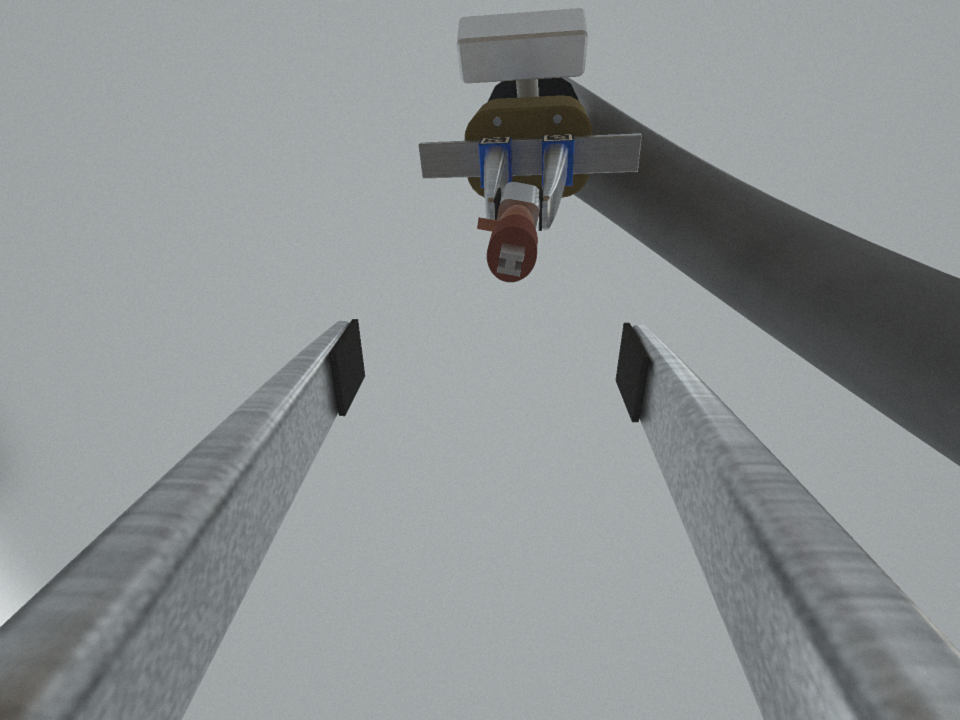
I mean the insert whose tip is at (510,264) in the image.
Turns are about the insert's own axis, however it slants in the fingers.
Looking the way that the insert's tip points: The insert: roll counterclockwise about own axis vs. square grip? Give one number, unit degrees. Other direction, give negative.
12

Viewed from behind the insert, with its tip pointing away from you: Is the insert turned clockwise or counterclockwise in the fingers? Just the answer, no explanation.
counterclockwise
